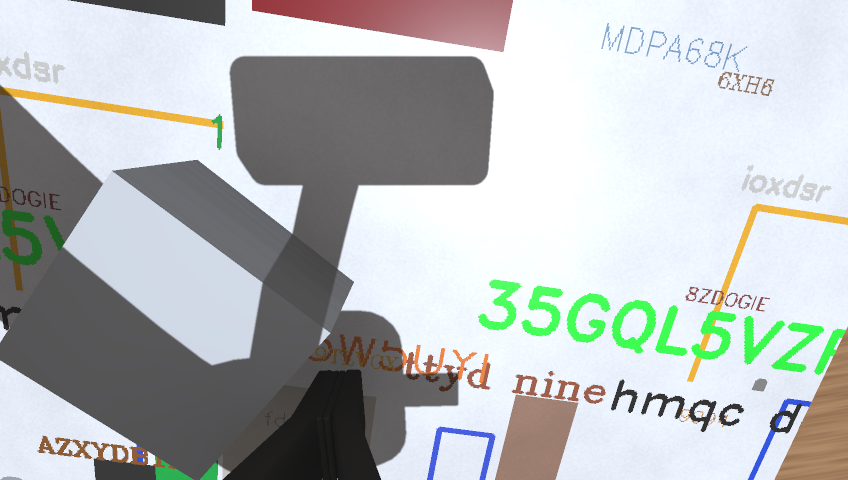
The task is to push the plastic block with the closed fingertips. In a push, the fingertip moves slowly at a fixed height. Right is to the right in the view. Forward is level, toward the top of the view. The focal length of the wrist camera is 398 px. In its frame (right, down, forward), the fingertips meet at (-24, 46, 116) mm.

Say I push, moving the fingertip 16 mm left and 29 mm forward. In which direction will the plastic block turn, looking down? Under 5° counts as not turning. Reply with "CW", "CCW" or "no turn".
CCW
